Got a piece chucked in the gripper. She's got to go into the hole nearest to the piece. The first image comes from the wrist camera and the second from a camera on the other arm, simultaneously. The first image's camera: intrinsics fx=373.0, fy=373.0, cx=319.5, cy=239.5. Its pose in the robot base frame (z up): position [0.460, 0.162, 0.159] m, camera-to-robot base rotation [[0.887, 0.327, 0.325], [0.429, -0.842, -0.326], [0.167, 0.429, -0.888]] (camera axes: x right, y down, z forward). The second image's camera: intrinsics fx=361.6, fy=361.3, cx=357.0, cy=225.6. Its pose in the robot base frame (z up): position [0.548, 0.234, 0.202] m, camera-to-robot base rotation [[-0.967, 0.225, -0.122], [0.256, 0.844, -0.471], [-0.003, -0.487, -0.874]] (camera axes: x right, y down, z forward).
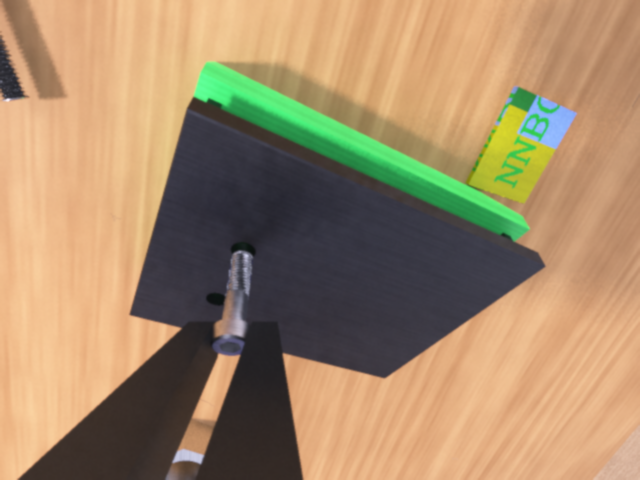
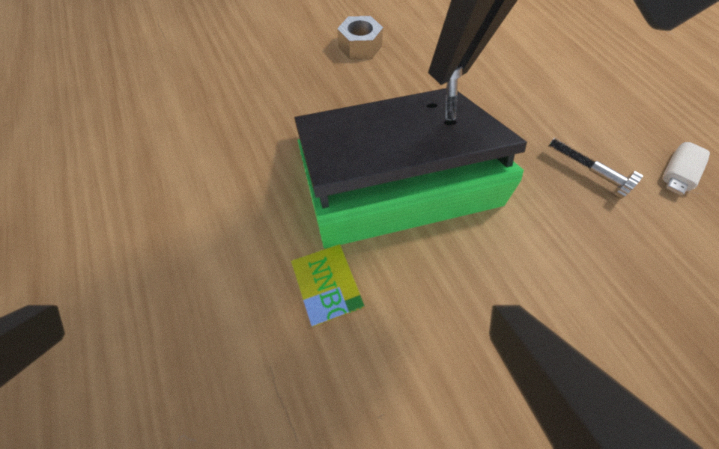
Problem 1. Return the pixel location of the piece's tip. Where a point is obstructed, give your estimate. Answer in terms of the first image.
[242, 257]

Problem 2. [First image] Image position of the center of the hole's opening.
[243, 250]

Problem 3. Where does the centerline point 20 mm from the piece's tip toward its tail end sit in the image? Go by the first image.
[232, 330]

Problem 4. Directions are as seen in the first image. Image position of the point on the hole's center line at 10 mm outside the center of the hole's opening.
[236, 283]

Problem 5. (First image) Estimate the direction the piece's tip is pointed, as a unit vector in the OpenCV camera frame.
[-0.05, -0.70, 0.71]

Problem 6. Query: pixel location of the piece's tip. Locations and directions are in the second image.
[450, 118]

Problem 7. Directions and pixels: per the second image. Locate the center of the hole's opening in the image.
[450, 122]

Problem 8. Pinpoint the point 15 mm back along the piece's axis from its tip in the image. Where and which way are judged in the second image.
[452, 86]

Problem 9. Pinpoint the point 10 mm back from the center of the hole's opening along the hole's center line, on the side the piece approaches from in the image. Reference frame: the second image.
[451, 101]

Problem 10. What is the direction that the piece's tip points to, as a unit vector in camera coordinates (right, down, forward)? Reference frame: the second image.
[0.13, 0.73, 0.67]

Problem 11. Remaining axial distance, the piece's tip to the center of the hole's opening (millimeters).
2.3 mm

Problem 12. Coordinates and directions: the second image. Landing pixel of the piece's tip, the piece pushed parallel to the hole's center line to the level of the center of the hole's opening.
[450, 122]

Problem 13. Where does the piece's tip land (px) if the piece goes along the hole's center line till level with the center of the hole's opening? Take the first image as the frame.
[243, 250]

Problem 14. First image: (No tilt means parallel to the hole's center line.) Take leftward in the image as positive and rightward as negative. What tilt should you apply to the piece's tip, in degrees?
-2.6°

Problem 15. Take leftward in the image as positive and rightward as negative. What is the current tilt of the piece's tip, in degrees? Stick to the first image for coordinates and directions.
2.6°

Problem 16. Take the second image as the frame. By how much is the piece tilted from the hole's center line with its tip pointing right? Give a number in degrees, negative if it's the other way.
1.5

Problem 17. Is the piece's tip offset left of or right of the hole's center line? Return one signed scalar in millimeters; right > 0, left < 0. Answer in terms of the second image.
0.0
